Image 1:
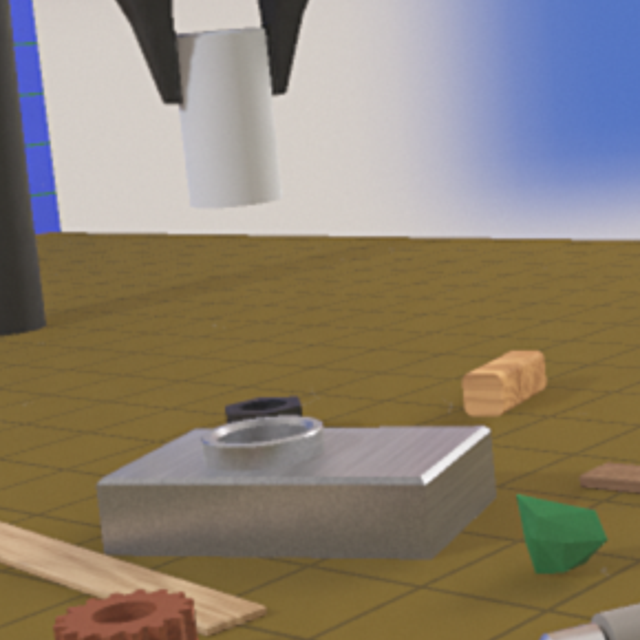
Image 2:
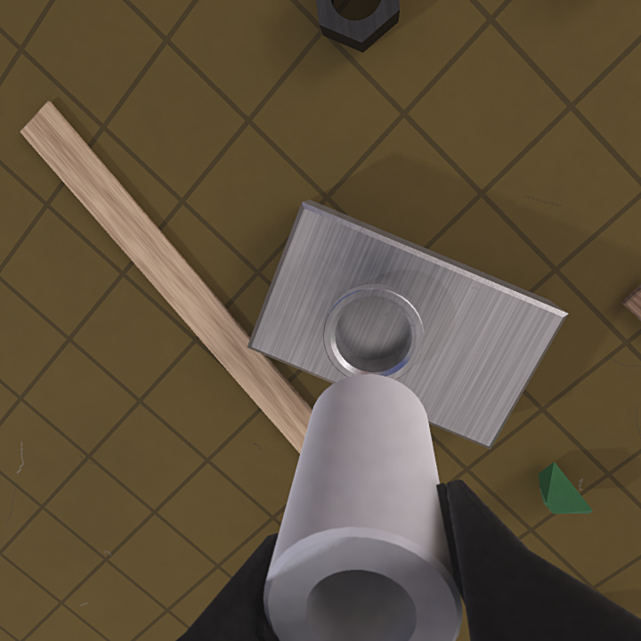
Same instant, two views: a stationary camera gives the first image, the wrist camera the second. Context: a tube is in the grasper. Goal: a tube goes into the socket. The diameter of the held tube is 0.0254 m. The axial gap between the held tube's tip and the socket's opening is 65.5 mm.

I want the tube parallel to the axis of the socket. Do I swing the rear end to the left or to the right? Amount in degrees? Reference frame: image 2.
0°

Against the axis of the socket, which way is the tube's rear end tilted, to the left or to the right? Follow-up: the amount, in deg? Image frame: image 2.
0°

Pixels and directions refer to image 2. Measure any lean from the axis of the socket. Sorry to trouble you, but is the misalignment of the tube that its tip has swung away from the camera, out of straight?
No

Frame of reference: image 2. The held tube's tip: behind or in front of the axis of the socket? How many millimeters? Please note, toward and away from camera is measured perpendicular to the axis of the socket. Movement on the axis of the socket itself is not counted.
0.0 mm
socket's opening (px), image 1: (262, 430)
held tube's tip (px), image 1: (236, 201)
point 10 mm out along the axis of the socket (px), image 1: (258, 396)
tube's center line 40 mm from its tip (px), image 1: (220, 56)
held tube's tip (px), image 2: (368, 428)
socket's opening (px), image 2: (373, 337)
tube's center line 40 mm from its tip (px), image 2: (362, 572)
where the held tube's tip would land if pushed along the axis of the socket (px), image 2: (372, 337)
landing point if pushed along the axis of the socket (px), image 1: (261, 430)
